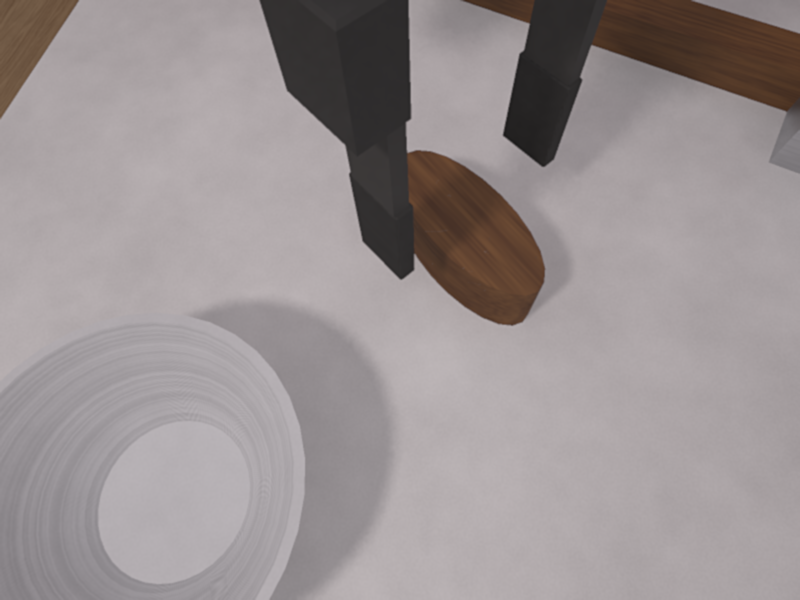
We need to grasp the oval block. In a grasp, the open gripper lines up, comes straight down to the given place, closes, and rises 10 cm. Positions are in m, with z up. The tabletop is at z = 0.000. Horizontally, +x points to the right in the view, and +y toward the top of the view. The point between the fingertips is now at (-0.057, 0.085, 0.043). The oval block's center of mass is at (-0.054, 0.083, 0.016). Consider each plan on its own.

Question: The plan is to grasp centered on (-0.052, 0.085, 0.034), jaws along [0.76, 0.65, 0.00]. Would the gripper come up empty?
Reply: Yes

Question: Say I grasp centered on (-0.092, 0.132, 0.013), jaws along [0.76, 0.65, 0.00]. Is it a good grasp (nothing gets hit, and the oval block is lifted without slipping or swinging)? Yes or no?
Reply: No

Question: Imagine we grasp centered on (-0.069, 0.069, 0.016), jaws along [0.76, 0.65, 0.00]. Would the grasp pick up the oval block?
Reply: No.
